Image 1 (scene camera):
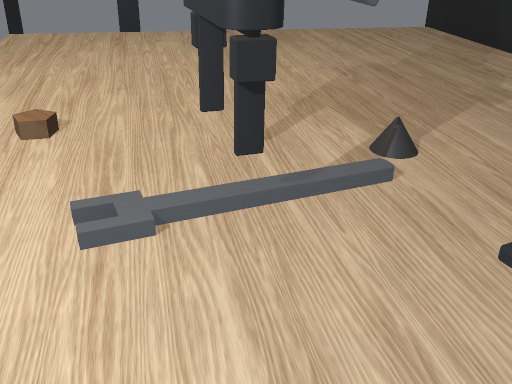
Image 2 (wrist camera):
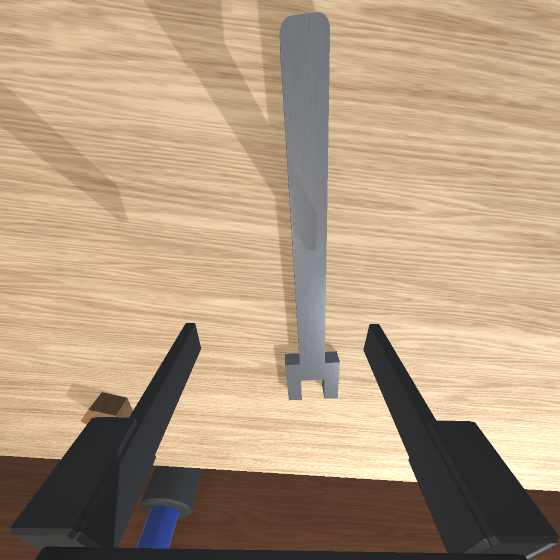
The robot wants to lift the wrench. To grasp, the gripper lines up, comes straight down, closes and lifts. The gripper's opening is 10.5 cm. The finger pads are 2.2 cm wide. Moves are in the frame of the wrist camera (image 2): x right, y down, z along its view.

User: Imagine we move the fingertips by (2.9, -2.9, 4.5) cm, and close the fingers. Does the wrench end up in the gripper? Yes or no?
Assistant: Yes

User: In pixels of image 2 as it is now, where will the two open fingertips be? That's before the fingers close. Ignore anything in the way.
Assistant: (253, 286) and (379, 287)

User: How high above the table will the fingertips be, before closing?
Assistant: 0.5 cm

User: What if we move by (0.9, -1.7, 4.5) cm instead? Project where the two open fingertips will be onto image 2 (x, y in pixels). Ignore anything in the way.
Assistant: (230, 301) and (355, 301)

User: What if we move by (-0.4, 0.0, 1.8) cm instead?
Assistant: (203, 328) and (350, 329)

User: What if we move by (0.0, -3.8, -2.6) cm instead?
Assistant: (180, 274) and (385, 275)

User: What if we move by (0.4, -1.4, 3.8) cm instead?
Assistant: (221, 306) and (352, 307)
